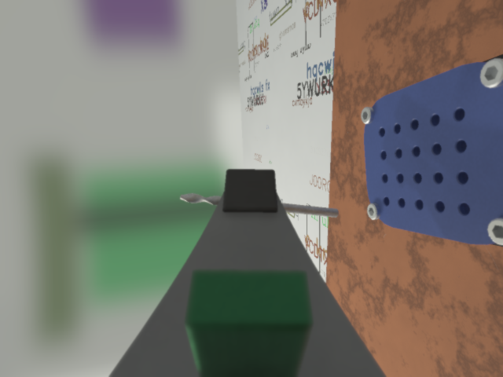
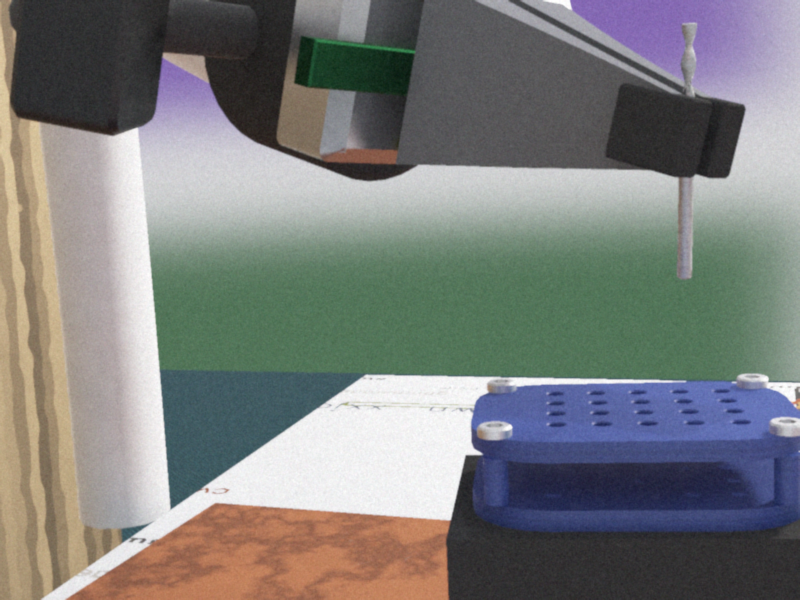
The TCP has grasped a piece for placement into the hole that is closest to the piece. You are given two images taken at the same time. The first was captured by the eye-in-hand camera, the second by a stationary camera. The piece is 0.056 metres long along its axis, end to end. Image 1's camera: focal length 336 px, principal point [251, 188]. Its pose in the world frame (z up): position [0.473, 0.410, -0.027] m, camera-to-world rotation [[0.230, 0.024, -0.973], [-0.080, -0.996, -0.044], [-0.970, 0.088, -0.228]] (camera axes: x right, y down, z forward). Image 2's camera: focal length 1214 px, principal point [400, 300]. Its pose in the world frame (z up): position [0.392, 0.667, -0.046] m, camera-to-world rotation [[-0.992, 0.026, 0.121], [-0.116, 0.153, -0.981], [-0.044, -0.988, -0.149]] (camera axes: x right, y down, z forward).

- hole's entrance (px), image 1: [401, 202]
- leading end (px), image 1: [337, 213]
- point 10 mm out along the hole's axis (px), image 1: [377, 205]
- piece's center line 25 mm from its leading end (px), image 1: [271, 206]
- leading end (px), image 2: [684, 277]
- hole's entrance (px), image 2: [679, 391]
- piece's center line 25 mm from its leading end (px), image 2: [686, 168]
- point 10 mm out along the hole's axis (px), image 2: [678, 348]
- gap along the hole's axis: 25.8 mm
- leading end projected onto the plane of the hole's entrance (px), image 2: [685, 390]
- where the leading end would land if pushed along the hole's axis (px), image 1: [398, 206]

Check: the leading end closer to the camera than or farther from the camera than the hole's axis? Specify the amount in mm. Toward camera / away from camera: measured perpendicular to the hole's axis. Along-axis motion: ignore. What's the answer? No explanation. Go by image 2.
1.5 mm farther

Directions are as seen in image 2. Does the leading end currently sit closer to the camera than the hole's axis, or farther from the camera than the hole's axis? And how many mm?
1.5 mm farther

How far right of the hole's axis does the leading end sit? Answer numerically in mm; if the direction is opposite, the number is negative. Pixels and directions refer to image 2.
+1.4

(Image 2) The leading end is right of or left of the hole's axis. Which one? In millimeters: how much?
1.4 mm right

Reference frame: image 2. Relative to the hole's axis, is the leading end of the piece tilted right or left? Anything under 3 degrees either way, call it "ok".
ok

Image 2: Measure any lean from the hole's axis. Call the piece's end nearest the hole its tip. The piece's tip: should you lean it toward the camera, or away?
toward

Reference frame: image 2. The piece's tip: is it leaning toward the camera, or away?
away

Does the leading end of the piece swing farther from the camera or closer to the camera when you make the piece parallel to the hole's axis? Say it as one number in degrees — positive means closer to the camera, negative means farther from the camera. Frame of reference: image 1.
+1
